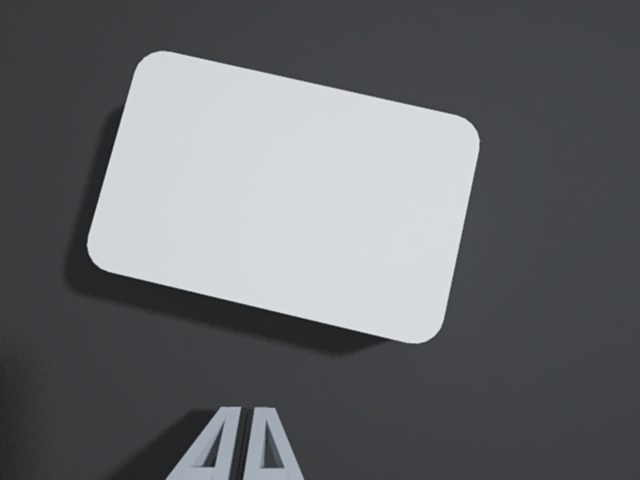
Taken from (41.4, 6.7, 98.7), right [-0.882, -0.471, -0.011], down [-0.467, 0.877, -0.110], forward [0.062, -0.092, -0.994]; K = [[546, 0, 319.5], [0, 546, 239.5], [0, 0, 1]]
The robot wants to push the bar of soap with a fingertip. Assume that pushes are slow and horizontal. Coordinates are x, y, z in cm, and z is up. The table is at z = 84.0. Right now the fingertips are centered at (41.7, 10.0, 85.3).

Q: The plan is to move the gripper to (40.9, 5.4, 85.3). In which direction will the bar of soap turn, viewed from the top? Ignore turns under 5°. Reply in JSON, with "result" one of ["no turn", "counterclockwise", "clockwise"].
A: {"result": "counterclockwise"}

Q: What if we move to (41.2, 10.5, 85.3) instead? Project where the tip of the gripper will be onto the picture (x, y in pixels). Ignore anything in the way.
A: (258, 444)
